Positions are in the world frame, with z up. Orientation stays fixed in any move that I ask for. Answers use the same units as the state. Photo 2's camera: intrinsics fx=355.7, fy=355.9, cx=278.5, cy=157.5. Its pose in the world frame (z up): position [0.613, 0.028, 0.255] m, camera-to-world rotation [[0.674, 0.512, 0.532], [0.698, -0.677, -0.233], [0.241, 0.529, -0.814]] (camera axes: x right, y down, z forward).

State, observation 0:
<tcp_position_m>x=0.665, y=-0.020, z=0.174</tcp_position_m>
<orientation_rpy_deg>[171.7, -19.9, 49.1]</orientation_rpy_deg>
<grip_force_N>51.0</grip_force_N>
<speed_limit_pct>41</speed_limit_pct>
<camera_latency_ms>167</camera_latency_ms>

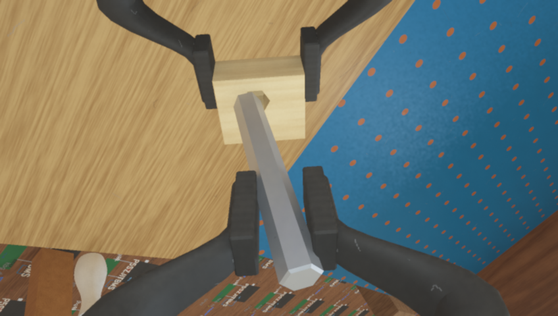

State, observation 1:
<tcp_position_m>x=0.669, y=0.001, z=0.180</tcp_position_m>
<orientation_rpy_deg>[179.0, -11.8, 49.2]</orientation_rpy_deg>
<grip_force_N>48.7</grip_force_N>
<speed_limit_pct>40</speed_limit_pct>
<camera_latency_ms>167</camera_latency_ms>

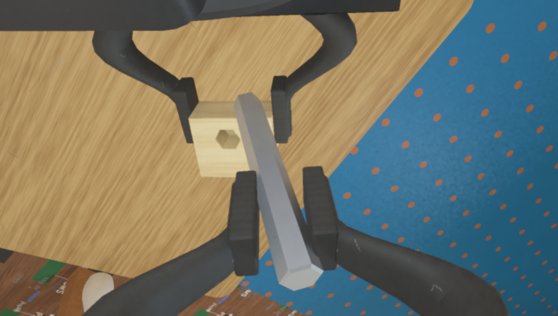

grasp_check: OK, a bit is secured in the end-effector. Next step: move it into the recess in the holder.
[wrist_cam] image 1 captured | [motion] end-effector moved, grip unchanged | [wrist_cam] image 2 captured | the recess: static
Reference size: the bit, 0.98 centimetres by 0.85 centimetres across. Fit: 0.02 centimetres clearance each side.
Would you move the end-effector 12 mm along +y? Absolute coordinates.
x=0.669, y=0.013, z=0.180
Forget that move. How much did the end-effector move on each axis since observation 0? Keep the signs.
x=0.004, y=0.021, z=0.006
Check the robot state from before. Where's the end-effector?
x=0.669, y=0.001, z=0.180
